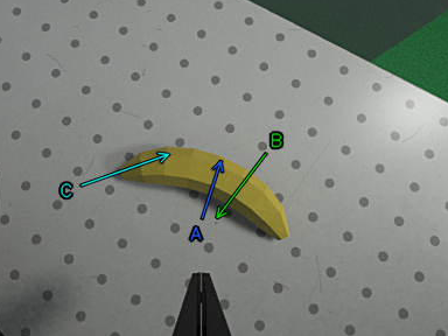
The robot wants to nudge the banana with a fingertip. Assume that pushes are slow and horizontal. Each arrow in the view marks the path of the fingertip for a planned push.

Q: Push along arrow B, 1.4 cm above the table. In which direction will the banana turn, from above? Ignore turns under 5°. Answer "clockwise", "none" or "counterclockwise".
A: clockwise
